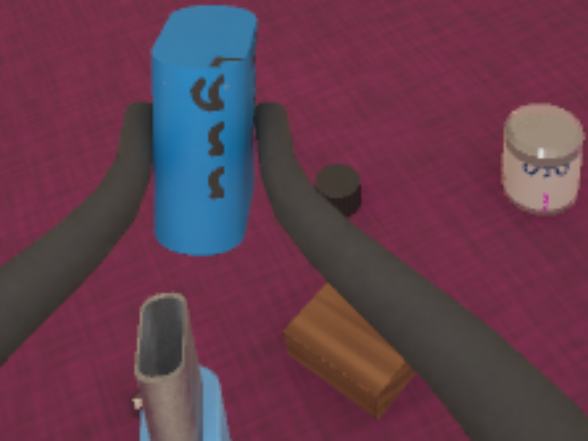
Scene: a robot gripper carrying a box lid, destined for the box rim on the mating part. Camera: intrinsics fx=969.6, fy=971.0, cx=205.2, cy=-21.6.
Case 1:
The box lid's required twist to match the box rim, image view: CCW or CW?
CCW
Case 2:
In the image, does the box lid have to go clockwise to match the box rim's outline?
No.
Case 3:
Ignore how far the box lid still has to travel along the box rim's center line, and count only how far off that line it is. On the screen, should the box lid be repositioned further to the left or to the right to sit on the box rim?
It should be repositioned further to the left.
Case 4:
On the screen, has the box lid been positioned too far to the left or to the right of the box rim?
It has been positioned too far to the right.
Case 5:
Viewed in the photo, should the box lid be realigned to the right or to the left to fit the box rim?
Left
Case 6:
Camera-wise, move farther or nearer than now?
Nearer
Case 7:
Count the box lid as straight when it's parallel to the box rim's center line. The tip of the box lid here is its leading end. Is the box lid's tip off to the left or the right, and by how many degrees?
The left, 9°
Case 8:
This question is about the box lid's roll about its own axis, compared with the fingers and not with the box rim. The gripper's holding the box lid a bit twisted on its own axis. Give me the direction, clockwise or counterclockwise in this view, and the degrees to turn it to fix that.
Counterclockwise, 8°
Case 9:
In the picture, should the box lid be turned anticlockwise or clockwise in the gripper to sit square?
anticlockwise
